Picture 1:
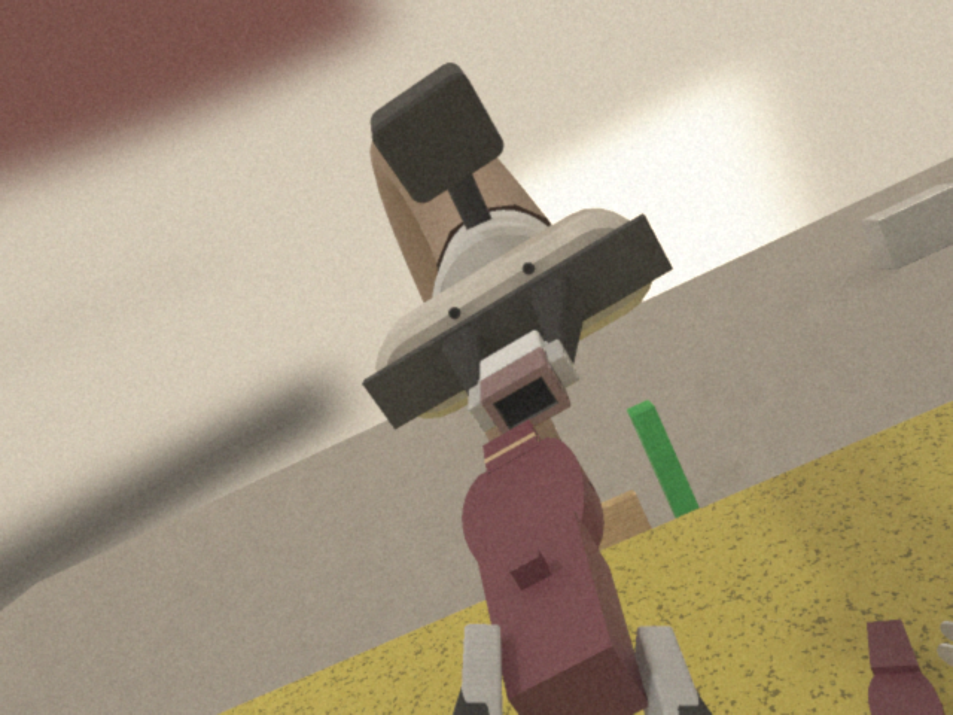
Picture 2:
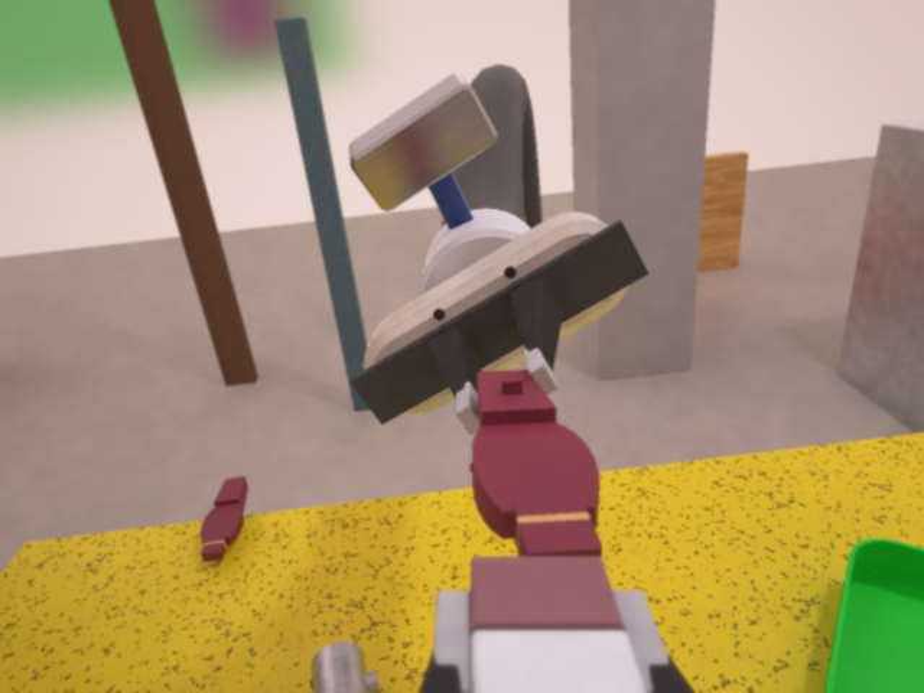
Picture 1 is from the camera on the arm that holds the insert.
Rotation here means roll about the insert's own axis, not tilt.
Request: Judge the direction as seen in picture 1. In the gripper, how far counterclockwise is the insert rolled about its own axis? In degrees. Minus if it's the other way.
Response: +30

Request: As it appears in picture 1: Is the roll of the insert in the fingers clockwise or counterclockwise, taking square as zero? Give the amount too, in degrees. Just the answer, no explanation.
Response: 30° counterclockwise

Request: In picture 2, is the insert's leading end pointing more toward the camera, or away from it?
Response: Toward

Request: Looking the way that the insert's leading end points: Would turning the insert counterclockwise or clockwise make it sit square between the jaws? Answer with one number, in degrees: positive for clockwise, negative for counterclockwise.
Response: +30

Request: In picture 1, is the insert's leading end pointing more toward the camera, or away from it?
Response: Away
